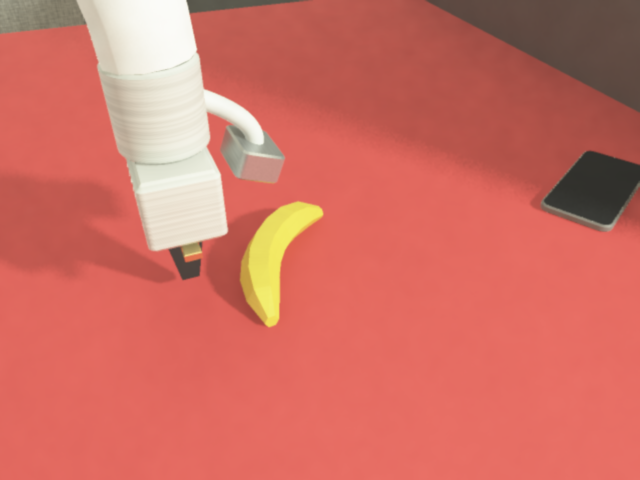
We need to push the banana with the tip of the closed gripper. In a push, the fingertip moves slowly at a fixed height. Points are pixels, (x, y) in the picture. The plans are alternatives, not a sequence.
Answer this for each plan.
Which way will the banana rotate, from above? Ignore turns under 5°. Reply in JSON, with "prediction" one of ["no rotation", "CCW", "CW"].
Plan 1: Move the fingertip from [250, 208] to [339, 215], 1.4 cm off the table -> {"prediction": "CW"}
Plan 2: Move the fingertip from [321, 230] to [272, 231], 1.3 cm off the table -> {"prediction": "CCW"}
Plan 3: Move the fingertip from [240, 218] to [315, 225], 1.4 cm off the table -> {"prediction": "CW"}
